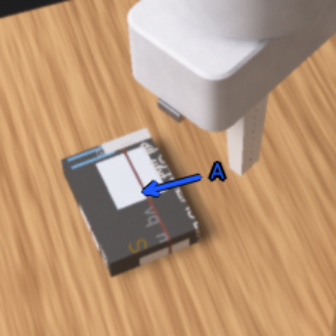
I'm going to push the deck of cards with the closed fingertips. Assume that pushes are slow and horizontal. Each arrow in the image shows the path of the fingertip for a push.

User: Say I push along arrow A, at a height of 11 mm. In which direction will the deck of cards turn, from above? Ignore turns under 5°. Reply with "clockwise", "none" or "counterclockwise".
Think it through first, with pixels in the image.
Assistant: The push goes from (199, 177) to (145, 191).
In the image, it goes mostly left.
The center of mass is at (129, 199).
The push's line passes through the center of mass.
Pushing left, through the center of mass, slides it with almost no turn.
Answer: none
